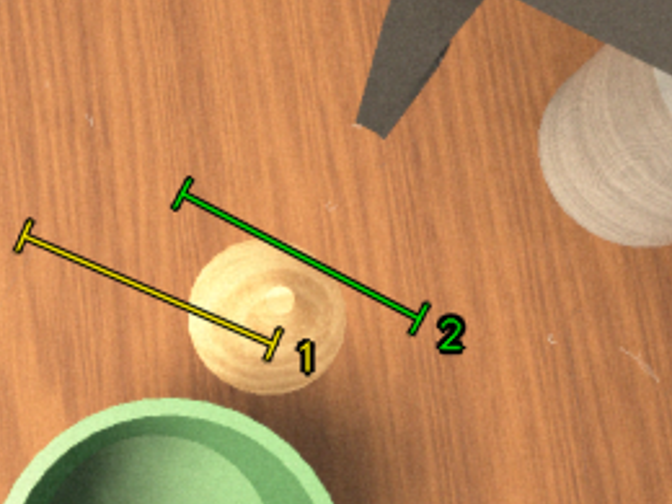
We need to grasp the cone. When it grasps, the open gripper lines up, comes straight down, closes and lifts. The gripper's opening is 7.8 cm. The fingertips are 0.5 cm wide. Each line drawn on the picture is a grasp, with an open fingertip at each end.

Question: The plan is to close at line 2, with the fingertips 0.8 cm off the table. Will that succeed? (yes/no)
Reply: no
